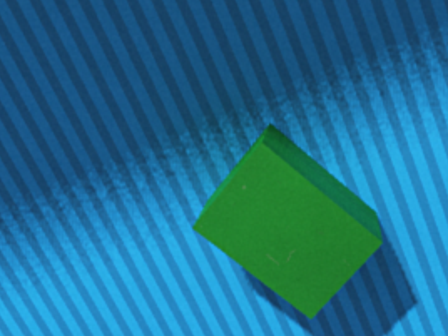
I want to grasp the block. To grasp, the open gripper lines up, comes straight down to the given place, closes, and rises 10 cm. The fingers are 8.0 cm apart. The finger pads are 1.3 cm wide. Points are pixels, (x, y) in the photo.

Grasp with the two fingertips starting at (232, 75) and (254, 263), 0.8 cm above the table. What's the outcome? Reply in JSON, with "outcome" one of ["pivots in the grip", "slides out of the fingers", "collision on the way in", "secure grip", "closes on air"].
{"outcome": "slides out of the fingers"}
